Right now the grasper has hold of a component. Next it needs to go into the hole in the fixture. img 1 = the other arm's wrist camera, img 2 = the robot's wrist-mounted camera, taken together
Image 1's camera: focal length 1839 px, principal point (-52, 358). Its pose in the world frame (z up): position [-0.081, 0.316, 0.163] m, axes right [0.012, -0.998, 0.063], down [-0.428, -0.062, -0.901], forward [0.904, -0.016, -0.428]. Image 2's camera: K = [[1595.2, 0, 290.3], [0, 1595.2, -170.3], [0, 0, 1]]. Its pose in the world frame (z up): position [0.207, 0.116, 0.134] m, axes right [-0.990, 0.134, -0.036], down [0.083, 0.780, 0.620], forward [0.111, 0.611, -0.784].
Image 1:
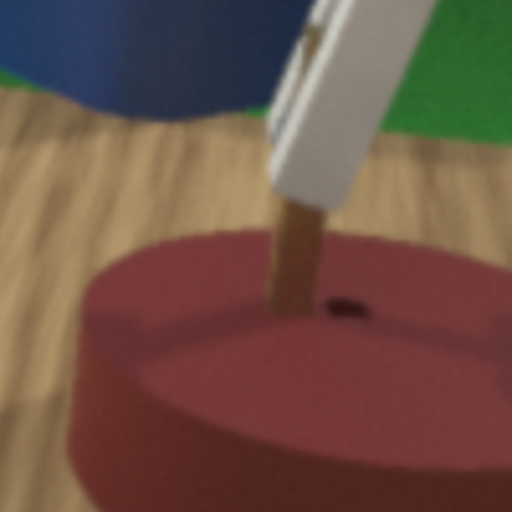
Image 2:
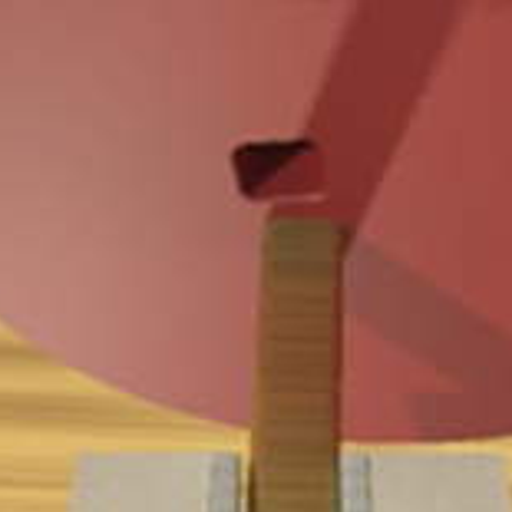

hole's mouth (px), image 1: (349, 307)
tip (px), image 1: (288, 304)
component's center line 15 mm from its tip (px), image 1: (300, 228)
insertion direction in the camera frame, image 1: [-0.06, 0.90, 0.43]
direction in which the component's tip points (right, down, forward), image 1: [-0.06, 0.90, 0.43]
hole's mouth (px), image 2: (280, 172)
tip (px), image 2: (303, 244)
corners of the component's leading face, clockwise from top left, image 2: (262, 218), (344, 220), (343, 270), (263, 268)
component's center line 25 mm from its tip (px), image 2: (295, 472)
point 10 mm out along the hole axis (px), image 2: (276, 256)
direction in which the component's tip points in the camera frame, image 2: [0.04, -0.62, 0.78]
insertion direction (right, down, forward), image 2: [0.04, -0.62, 0.78]
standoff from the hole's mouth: 0 mm
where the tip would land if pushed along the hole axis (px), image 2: (303, 243)
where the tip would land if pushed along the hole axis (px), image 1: (288, 305)
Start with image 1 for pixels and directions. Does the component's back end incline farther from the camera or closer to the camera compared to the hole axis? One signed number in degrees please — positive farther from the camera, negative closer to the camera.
0.0
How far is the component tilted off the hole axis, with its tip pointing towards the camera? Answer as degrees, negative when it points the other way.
0.0
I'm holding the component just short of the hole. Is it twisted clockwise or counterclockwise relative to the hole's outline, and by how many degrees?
Clockwise, 7.6 degrees.
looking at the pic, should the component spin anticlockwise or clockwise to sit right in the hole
anticlockwise
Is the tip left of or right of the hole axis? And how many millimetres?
left, 11 mm
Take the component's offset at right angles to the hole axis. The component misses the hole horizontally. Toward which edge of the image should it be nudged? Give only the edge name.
right
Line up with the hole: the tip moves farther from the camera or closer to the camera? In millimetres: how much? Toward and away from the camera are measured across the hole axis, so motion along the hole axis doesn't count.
farther, 3 mm
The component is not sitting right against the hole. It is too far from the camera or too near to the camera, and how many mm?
Too near to the camera, by 3 mm.
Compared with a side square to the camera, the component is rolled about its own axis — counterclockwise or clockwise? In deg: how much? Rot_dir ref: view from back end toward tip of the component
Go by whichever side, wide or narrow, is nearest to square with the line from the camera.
Unclear from this view: somewhere between 10.0° clockwise and 42.0° counterclockwise. I'd look again from closer, or from another side.
